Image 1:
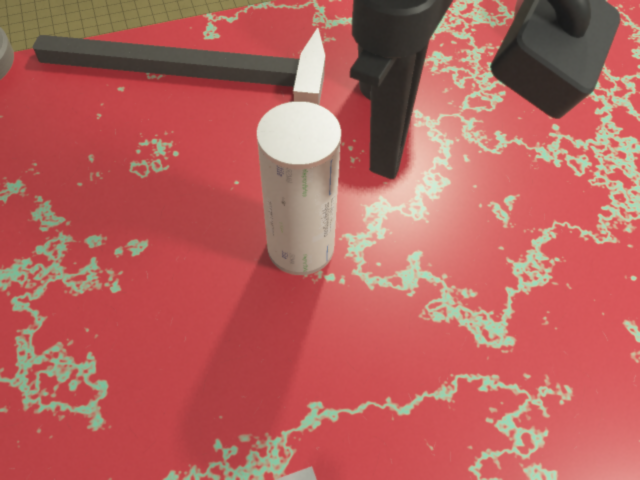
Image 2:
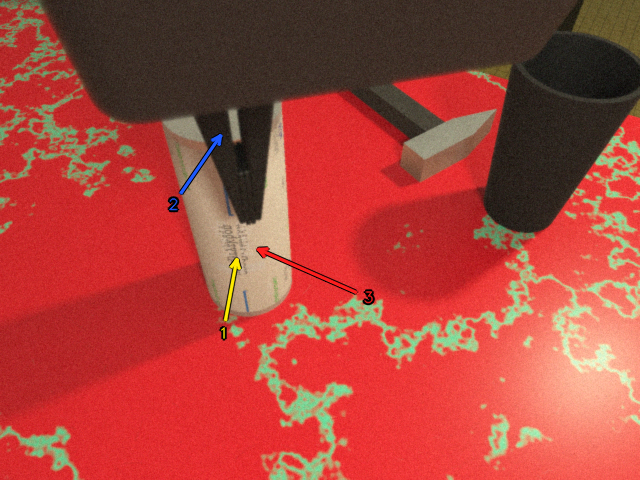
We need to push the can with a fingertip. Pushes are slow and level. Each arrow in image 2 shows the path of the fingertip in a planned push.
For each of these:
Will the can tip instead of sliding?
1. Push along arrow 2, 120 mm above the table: Yes.
